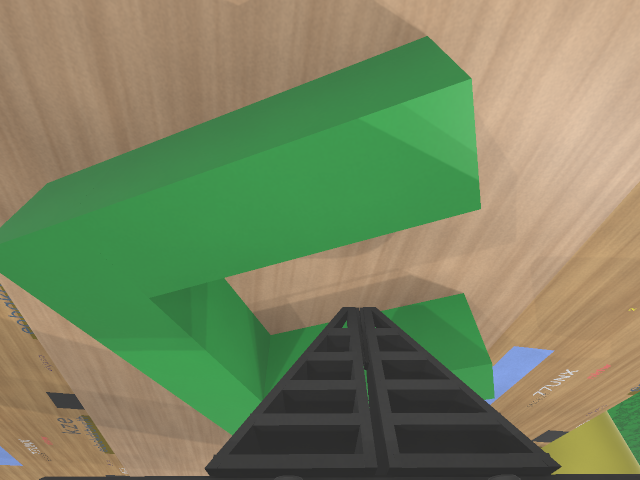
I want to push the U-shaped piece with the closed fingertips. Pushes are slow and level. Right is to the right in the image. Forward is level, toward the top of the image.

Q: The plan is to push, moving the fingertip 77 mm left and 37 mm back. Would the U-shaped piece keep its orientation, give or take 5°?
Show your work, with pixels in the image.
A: The push goes from [358, 311] to [146, 372].
In the image, it goes mostly left.
The center of mass is at [272, 310]. Projected to the push's height, it's at [269, 332].
The push's line passes through the center of mass.
Pushing left, through the center of mass, slides it with almost no turn.
Answer: Yes.

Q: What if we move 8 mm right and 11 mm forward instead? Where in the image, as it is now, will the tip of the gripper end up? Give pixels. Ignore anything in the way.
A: [388, 287]
